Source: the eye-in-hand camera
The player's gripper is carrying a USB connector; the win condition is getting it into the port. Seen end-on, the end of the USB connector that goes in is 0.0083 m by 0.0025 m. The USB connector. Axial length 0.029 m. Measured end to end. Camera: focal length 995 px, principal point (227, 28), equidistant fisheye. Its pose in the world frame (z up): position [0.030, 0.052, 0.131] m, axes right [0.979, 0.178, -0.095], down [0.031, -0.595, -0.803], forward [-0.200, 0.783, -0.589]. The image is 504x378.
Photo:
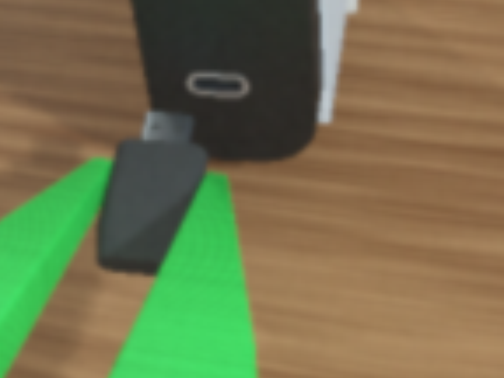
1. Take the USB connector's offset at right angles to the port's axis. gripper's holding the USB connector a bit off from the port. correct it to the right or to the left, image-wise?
to the right

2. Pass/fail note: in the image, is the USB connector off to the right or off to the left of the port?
Off to the left

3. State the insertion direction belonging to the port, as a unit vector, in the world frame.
[0.00, 1.00, 0.00]

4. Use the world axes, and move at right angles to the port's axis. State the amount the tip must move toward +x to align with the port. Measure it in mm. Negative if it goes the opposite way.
7

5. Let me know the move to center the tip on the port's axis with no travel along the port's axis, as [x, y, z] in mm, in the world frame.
[7.0, 0.0, 1.5]

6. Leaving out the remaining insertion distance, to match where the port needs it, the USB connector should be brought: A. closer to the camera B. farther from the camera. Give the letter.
A

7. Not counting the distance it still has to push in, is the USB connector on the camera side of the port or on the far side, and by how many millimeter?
On the far side, 4 mm.

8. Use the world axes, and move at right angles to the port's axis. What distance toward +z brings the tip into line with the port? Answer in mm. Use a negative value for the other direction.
2

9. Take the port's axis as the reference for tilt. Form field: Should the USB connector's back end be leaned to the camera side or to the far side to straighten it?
The back end should be leaned 8° to the camera side.

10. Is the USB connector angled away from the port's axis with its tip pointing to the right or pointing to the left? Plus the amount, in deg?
left, 5°
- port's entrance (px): (217, 84)
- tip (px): (170, 117)
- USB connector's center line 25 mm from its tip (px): (142, 243)
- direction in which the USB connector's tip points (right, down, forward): [0.13, -0.71, 0.69]
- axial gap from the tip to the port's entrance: 7 mm
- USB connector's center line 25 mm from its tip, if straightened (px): (133, 227)
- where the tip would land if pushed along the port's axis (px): (179, 89)
